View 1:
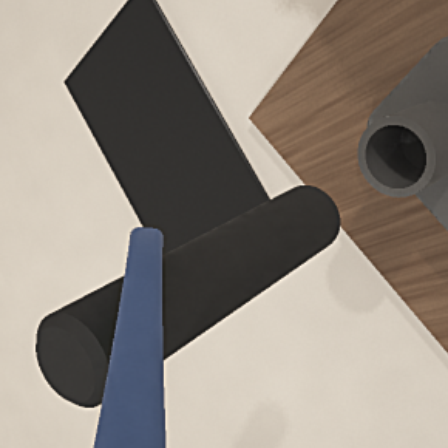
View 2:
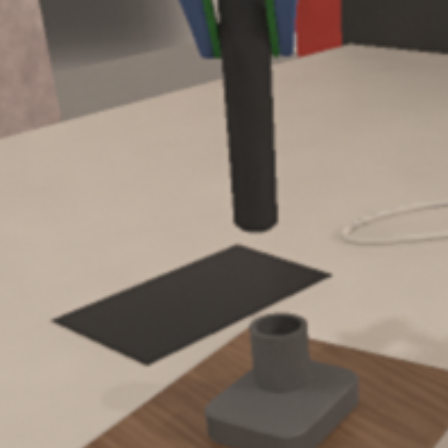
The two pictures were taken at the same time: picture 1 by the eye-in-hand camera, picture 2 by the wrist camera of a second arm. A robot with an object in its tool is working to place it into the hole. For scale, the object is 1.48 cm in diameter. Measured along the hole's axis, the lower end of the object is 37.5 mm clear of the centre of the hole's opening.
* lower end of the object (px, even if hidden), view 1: (311, 216)
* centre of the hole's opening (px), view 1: (394, 157)
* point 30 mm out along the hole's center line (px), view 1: (330, 186)
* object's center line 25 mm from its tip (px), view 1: (251, 252)
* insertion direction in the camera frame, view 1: [0.70, -0.29, 0.65]
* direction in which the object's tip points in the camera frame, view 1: [0.62, -0.30, 0.72]
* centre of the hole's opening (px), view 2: (278, 325)
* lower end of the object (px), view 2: (256, 225)
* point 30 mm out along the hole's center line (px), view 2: (272, 245)
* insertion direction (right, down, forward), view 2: [0.02, 0.85, 0.52]
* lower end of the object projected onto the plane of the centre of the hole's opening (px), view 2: (265, 327)
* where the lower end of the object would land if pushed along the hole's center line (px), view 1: (394, 175)
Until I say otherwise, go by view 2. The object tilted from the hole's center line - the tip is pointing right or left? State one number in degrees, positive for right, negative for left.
-1
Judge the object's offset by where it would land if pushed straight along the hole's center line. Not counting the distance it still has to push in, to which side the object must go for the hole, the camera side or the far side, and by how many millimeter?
To the far side, 0.6 mm.
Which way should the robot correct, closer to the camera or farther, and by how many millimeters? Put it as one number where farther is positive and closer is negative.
+0.6 mm
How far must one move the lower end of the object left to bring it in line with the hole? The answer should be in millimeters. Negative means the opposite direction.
-4.8
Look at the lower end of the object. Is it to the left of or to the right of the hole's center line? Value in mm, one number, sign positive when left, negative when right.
4.8
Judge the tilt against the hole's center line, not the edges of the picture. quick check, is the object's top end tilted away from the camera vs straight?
no
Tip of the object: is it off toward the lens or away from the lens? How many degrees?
Away from the lens, 6°
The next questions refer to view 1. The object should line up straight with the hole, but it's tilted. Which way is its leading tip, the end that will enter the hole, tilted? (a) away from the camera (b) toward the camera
a
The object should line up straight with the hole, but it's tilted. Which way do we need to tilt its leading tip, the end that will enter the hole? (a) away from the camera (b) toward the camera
b
